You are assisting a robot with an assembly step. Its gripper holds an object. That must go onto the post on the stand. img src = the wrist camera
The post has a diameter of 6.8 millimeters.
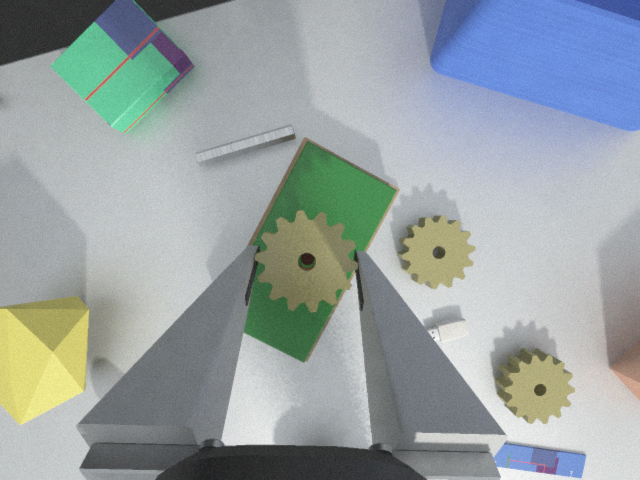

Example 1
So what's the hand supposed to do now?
It's lined up and straight, so slide it straight on.
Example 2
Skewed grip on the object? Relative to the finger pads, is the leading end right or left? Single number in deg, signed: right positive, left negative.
0
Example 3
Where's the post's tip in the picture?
(307, 258)
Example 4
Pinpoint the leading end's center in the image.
(307, 258)
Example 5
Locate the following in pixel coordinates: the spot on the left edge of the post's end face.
(300, 258)
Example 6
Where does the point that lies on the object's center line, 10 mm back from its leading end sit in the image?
(306, 261)
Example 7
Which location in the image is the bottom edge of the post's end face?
(307, 265)
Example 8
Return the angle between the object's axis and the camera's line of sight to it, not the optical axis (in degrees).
7°
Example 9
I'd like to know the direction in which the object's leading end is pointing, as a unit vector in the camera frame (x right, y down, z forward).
[-0.04, -0.05, 1.00]
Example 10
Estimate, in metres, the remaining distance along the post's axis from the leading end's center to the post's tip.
Can't tell exactly from nearly end-on: roughly 0.0000 to 0.0060 m. A side view would help.
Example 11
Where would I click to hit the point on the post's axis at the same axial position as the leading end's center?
(307, 258)
